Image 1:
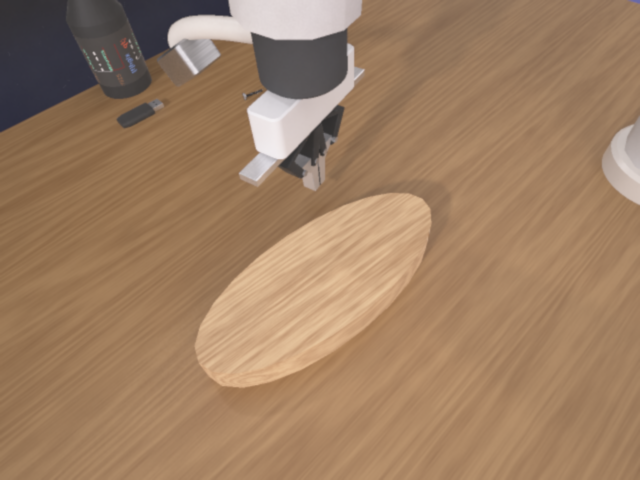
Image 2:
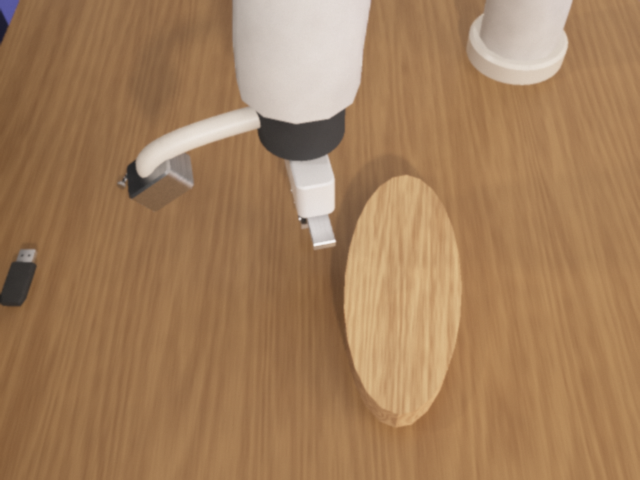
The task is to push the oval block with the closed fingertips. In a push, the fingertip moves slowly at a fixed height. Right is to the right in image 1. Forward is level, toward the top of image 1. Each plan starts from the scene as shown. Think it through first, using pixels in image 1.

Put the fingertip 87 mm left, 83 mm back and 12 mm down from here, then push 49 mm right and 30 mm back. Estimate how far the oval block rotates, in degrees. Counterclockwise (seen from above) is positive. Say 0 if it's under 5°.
Center of mass: (324, 280)
Path: (195, 281) to (259, 317)
Looking along the push, its line passes 43 mm right of the center of mass.
Pushing on the right turns it counterclockwise.
Answer: 12

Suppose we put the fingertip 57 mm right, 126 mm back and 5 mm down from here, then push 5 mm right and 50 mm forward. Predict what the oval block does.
Center of mass: (324, 280)
Path: (403, 326) to (402, 261)
Looking along the push, its line passes 54 mm right of the center of mass.
Pushing on the right turns it counterclockwise.
Answer: It slides, and turns counterclockwise by about 10° (seen from above).

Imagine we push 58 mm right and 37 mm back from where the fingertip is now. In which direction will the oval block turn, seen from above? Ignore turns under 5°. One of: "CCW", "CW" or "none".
Center of mass: (324, 280)
Path: (314, 182) to (391, 215)
Looking along the push, its line passes 72 mm left of the center of mass.
Pushing on the left turns it clockwise.
Answer: CW

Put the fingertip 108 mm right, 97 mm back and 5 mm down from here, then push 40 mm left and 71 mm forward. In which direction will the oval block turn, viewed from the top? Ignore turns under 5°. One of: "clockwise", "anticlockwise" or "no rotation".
Center of mass: (324, 280)
Path: (474, 284) to (402, 207)
Looking along the push, its line passes 84 mm right of the center of mass.
Pushing on the right turns it counterclockwise.
Answer: anticlockwise

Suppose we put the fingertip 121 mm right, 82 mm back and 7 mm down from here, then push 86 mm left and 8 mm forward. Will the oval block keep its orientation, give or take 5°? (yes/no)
Center of mass: (324, 280)
Path: (488, 267) to (363, 262)
Looking along the push, its line passes 18 mm right of the center of mass.
Pushing on the right turns it counterclockwise.
Answer: no
